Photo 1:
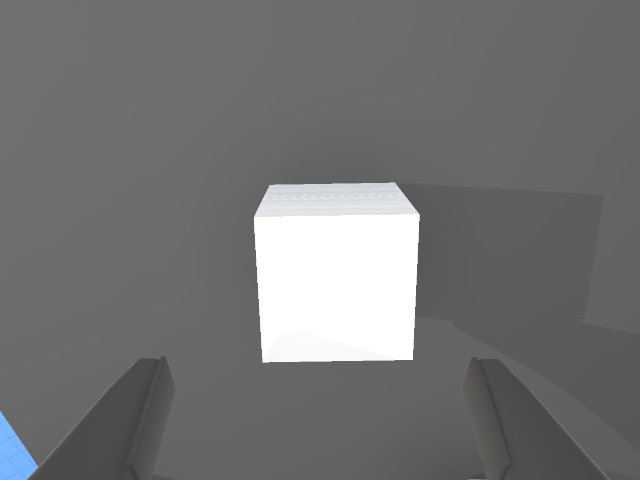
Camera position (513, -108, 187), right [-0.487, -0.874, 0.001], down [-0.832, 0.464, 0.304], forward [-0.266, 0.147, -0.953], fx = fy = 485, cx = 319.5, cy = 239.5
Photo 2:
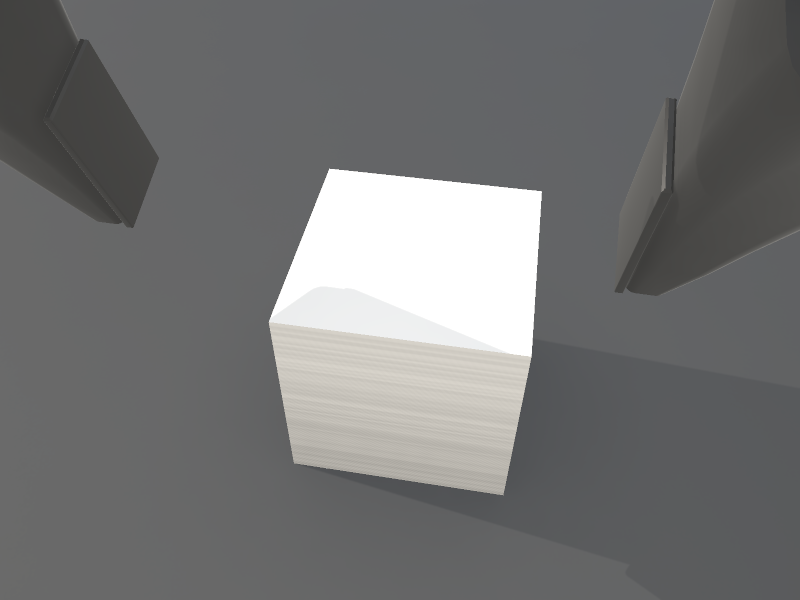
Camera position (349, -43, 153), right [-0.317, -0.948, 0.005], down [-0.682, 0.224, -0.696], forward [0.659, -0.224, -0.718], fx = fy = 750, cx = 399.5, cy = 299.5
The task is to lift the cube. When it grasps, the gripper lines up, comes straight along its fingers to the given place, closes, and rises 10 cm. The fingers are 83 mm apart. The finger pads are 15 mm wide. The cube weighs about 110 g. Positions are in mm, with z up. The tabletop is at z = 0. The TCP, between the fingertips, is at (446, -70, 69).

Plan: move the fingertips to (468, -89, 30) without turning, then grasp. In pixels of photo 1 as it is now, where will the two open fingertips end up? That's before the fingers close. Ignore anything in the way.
(211, 235) and (455, 235)

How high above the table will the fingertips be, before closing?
30 mm

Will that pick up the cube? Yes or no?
Yes

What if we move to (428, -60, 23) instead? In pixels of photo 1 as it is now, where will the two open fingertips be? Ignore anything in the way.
(208, 352) and (424, 352)

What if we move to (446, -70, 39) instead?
(196, 323) and (441, 323)

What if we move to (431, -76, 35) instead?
(236, 343) and (471, 343)

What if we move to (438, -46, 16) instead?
(172, 338) and (380, 338)

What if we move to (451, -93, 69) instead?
(229, 323) and (535, 323)

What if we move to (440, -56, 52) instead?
(157, 375) and (415, 376)
